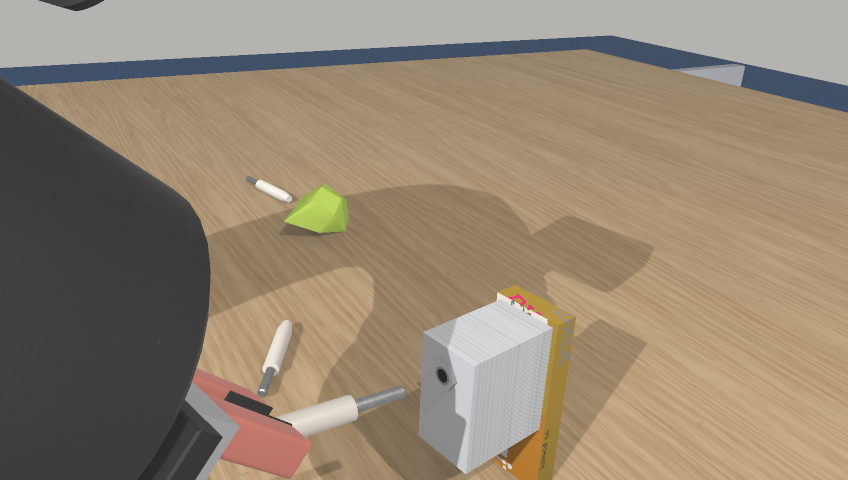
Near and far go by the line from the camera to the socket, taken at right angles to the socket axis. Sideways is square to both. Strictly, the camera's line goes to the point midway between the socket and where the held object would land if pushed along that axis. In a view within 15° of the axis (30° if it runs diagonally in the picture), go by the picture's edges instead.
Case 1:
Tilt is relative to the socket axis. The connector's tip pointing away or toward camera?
toward
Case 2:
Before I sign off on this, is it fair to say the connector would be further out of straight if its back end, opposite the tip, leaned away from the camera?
Yes
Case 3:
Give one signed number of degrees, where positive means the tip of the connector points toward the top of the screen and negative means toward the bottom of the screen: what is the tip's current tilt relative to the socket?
-7.0
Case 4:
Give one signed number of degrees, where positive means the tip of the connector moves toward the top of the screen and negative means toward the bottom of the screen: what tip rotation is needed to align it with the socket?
7.0
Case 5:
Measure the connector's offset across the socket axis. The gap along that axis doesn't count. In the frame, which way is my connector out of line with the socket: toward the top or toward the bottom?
top
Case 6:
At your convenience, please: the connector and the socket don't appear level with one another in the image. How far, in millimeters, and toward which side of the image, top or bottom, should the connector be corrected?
Toward the bottom, 0.9 mm
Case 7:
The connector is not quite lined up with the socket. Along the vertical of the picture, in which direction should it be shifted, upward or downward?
Downward
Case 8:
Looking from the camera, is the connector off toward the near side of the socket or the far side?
Far side
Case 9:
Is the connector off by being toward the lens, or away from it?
Away from the lens, 1.0 mm.
